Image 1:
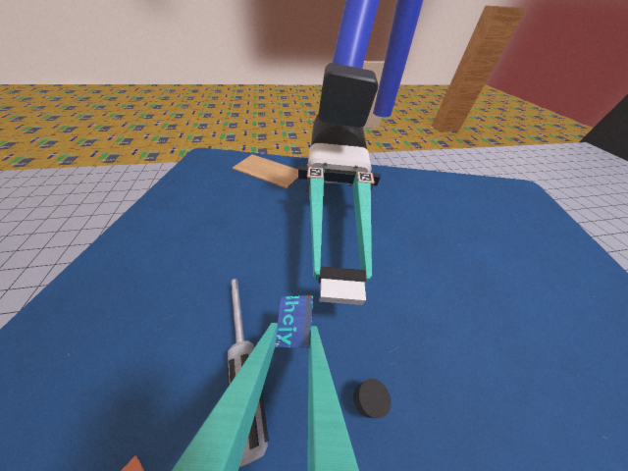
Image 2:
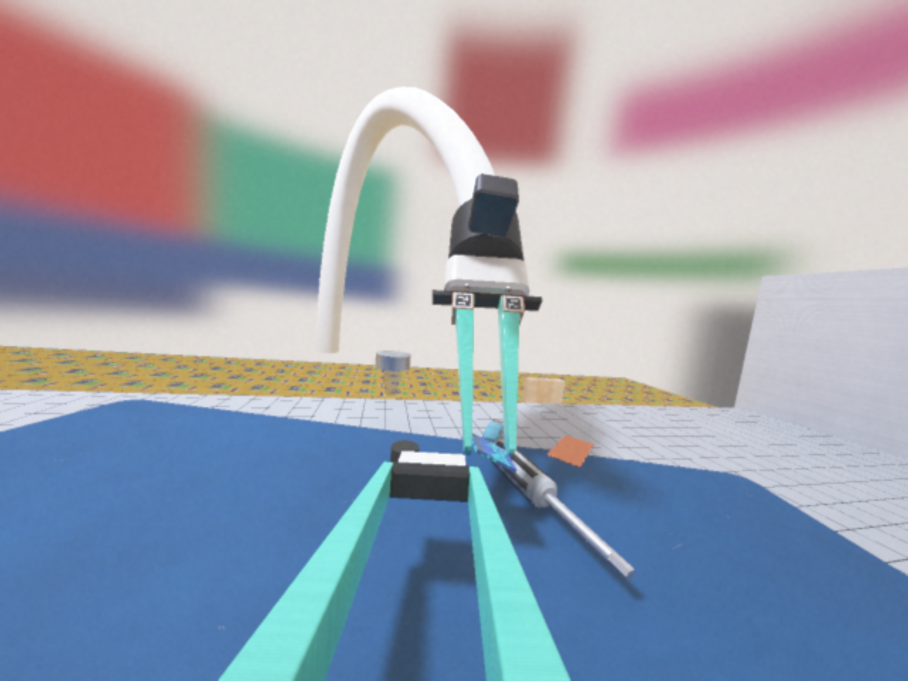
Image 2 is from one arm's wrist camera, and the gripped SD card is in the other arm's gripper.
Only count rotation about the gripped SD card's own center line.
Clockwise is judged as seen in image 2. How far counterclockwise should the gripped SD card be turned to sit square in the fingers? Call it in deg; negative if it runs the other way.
24
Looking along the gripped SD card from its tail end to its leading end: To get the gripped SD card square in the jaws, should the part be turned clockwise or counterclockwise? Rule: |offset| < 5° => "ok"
Clockwise
